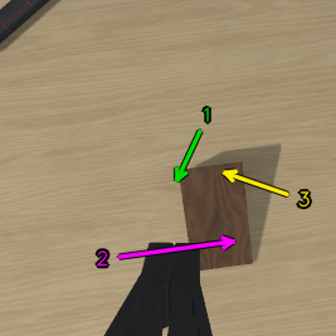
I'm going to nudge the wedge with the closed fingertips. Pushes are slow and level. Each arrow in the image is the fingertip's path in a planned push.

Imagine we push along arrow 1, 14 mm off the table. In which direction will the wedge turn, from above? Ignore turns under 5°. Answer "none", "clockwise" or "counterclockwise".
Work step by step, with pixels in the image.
The push goes from (199, 131) to (177, 179).
In the image, it goes mostly down.
The center of mass is at (214, 203).
The push's line passes left of the center of mass.
Pushing down, left of the center of mass, turns it counterclockwise.
Answer: counterclockwise
